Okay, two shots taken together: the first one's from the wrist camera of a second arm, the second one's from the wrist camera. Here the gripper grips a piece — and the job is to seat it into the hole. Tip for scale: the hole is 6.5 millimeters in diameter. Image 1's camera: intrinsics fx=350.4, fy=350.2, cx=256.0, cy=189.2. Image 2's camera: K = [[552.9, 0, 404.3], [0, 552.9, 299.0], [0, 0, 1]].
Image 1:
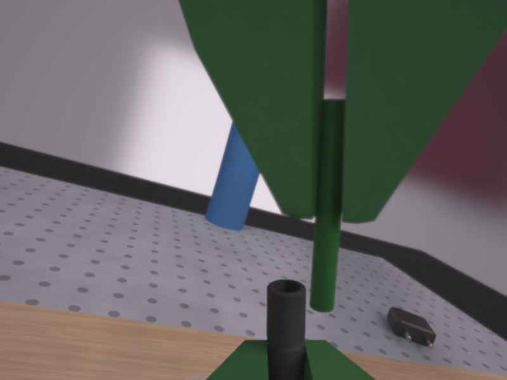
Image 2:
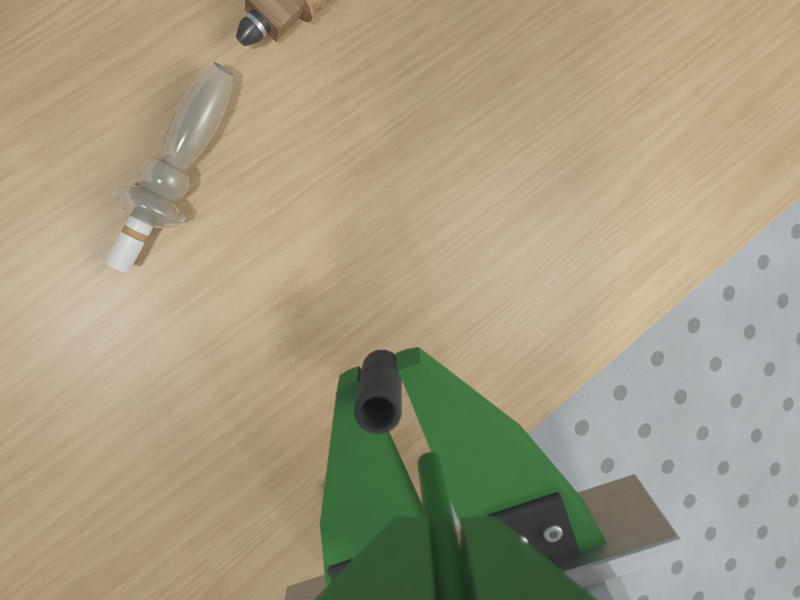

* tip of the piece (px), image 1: x=321, y=305
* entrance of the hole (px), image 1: x=286, y=286
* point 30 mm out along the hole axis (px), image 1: x=288, y=154
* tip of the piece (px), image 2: x=429, y=462
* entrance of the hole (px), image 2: x=377, y=412
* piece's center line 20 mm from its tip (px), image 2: x=442, y=539
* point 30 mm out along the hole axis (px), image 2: x=368, y=513
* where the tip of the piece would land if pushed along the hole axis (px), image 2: x=429, y=458
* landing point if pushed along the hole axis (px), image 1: x=321, y=312
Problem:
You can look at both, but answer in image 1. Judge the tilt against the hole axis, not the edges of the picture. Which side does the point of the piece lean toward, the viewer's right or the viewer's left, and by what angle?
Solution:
The viewer's left, 2.0°
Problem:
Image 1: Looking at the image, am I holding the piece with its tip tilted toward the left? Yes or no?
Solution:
Yes
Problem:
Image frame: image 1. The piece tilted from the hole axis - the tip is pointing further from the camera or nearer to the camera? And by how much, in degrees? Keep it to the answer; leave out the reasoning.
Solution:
3.8 deg further
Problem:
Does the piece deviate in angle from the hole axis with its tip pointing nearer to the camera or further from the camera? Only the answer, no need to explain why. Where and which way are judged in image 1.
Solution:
further
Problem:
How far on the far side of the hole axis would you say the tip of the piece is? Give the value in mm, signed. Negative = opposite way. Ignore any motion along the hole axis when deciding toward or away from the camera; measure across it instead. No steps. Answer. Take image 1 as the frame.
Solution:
-11.3
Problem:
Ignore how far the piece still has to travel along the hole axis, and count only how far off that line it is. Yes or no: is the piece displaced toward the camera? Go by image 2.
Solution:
No
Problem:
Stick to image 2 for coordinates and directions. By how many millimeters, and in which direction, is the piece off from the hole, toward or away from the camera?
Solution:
9.5 mm away from the camera
